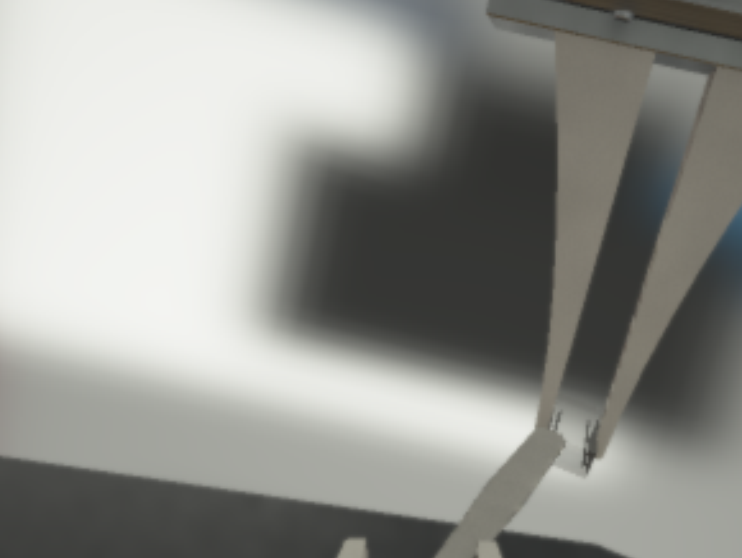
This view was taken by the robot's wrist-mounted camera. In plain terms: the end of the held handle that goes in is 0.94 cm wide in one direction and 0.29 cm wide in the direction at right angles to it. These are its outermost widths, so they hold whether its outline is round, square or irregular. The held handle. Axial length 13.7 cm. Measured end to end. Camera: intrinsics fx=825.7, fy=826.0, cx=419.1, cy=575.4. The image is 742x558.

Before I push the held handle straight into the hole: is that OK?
Not yet. Swing the held handle's tail end 7° right and 3° farther from the camera, pivoting on its leading end. Move the held handle 5 mm right and 8 mm farther from the camera. Then slide it straight in.
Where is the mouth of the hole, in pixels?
[567, 457]
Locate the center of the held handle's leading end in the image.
[552, 434]
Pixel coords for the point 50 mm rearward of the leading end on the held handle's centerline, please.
[509, 488]
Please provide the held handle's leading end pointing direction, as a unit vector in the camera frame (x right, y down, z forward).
[0.32, -0.39, 0.86]
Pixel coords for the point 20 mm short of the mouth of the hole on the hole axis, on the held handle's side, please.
[563, 482]
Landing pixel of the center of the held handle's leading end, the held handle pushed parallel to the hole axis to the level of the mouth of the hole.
[554, 426]
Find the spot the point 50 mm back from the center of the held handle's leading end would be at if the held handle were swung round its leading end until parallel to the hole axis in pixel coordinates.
[536, 506]
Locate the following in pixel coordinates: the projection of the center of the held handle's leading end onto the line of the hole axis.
[565, 465]
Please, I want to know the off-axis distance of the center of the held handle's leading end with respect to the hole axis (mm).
10 mm
